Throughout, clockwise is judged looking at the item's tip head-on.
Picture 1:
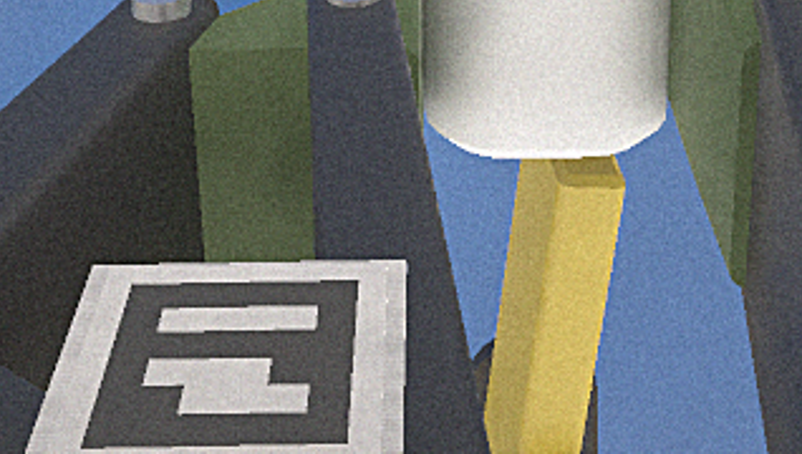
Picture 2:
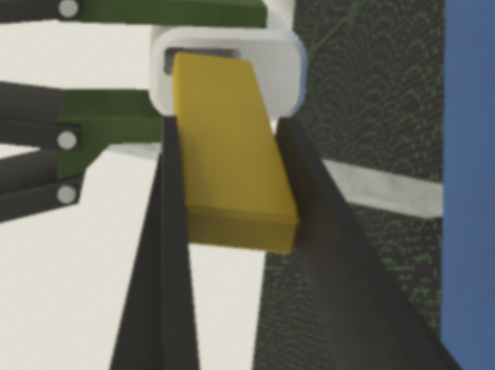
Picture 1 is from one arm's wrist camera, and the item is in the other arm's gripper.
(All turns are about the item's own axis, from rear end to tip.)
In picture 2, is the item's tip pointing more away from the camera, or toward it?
away
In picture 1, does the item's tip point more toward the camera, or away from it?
toward
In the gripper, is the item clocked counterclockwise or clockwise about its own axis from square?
counterclockwise
